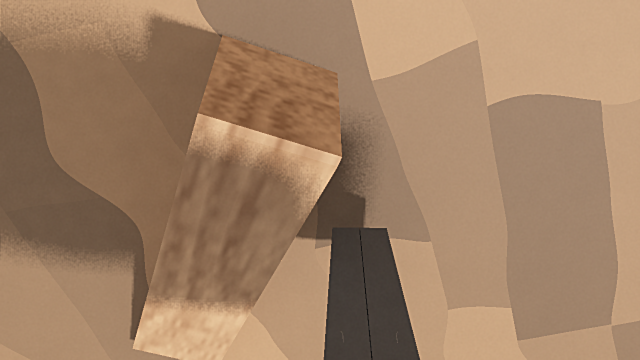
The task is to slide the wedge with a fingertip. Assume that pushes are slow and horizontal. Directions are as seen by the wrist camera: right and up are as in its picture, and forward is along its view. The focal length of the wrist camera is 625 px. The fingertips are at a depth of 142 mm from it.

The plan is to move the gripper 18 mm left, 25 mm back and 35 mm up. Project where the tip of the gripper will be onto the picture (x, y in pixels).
[268, 69]

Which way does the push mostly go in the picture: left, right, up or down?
up

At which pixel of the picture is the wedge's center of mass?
[229, 215]

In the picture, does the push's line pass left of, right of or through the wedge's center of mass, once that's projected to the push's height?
Right of it

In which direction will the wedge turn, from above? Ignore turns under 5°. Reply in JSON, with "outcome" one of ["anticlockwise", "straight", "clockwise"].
{"outcome": "anticlockwise"}
